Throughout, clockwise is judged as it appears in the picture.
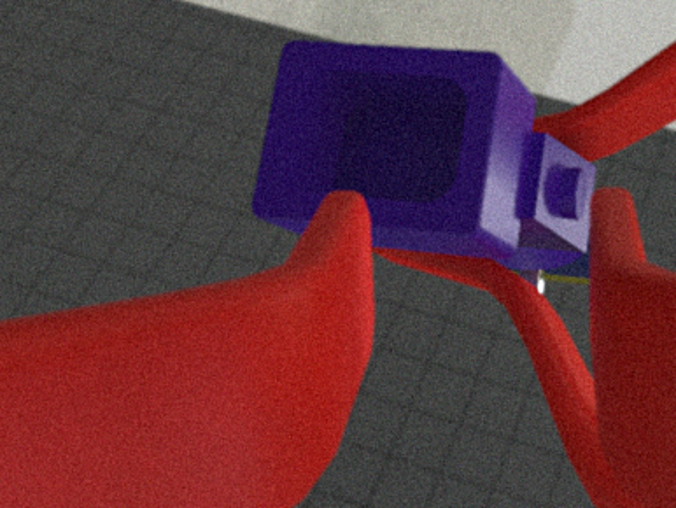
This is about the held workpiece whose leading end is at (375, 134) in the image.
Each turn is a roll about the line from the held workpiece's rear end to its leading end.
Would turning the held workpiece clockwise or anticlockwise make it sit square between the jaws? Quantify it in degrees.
Clockwise, 10°
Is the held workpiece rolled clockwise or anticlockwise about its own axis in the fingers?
Anticlockwise
